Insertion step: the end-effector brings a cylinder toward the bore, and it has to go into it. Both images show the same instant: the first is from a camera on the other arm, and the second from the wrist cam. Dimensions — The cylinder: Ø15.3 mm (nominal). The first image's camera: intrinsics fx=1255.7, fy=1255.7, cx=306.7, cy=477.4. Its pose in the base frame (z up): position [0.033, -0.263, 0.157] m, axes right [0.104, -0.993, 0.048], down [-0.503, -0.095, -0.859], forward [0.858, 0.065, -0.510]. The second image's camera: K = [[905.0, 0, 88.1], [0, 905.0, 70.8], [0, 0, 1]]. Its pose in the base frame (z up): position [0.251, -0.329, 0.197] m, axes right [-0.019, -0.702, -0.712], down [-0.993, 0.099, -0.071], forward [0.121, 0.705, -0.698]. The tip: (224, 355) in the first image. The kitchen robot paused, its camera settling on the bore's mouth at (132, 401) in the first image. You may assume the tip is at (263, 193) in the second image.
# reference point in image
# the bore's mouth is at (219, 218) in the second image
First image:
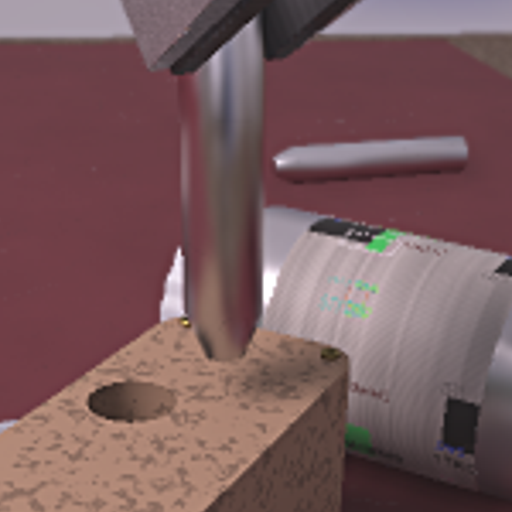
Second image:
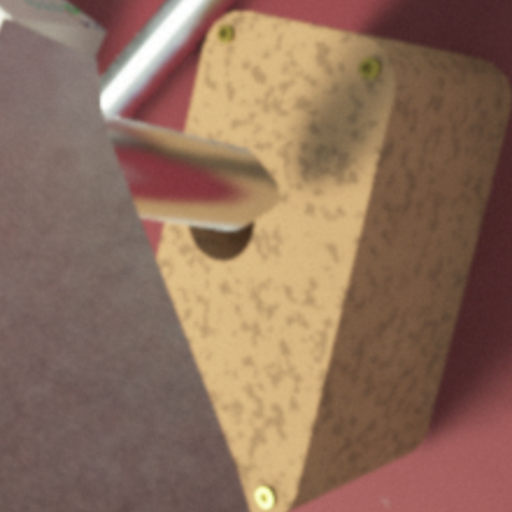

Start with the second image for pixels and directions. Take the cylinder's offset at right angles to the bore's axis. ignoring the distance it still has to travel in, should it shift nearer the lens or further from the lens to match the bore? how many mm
further from the lens, 17 mm

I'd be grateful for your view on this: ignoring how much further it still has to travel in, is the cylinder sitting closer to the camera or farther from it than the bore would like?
closer

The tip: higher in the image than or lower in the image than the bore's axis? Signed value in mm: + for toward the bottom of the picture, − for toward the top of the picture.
-4

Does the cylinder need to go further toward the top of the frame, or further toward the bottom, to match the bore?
Further toward the bottom

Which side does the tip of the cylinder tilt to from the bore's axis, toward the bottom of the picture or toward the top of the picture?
down
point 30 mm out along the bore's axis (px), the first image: (128, 252)
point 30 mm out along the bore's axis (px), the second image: (119, 225)
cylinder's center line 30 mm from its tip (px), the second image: (151, 172)
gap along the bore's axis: 9 mm
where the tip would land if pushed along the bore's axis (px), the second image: (289, 192)
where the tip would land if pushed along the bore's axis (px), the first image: (224, 396)
